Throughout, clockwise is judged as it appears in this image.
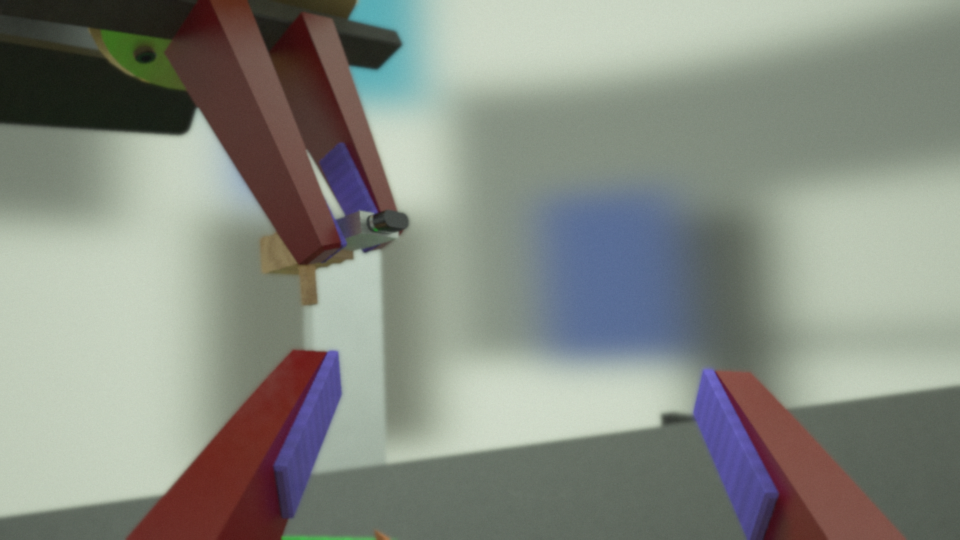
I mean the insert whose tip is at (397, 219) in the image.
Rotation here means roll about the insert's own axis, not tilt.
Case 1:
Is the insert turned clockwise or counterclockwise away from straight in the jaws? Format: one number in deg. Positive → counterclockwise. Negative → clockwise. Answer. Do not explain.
-13
